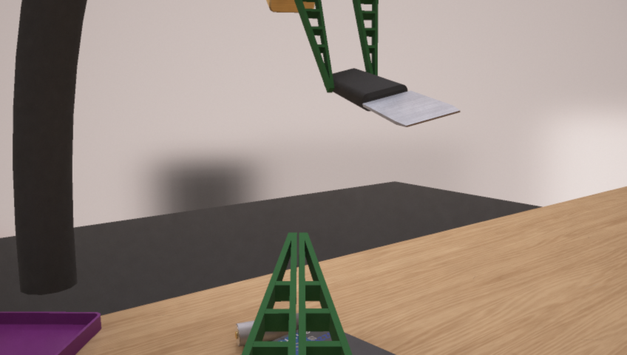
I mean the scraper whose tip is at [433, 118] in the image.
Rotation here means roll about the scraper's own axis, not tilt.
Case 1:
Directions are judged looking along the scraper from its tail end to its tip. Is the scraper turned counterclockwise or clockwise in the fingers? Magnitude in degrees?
Clockwise, 14 degrees
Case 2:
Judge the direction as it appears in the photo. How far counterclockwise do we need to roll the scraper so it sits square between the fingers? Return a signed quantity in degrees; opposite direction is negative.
-14
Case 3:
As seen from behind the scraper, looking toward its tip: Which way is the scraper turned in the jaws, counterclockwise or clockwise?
Clockwise
